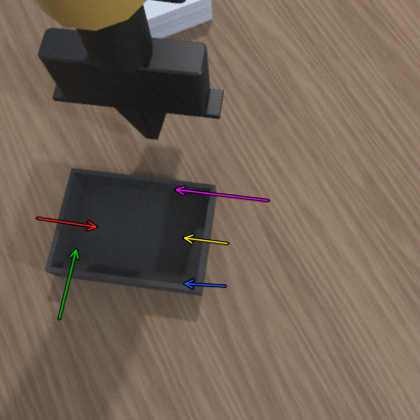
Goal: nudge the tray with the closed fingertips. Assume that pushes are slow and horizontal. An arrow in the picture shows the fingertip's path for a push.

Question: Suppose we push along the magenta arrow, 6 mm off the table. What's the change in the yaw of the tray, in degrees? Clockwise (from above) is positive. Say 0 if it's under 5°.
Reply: -21
